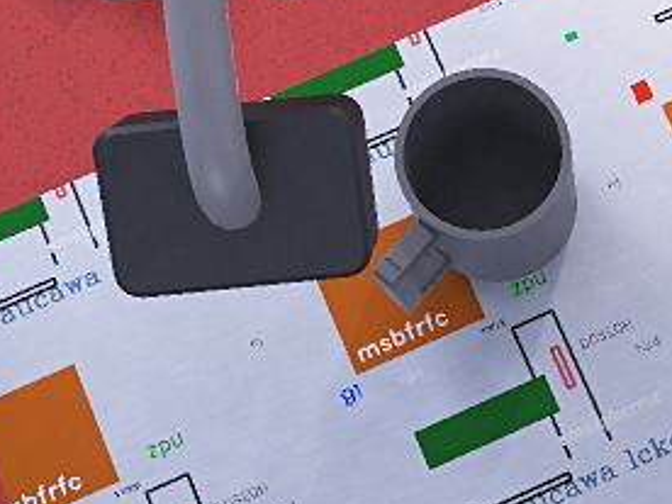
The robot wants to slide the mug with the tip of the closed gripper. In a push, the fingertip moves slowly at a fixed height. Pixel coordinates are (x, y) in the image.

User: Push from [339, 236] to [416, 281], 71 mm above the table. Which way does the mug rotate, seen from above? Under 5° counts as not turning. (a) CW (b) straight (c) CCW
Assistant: c
